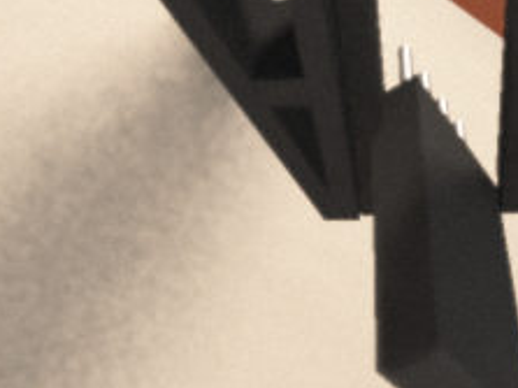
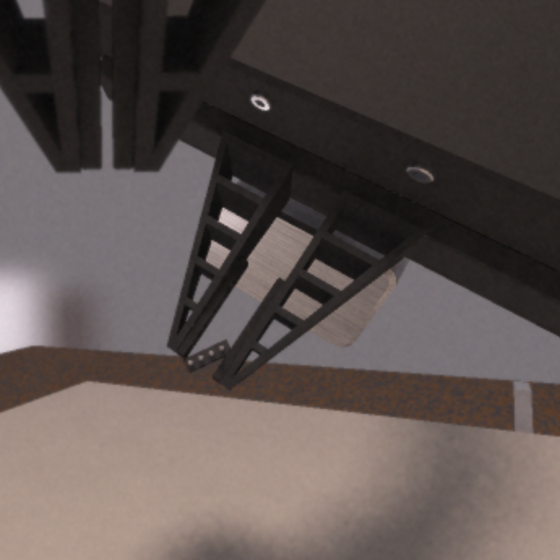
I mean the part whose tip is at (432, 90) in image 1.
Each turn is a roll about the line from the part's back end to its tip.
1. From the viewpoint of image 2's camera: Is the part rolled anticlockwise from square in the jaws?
no

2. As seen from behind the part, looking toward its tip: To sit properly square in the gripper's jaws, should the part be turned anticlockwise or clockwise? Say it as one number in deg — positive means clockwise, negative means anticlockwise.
30

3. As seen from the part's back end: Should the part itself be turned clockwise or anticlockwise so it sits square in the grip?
clockwise

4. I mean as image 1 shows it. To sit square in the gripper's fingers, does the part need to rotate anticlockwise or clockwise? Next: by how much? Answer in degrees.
30° clockwise
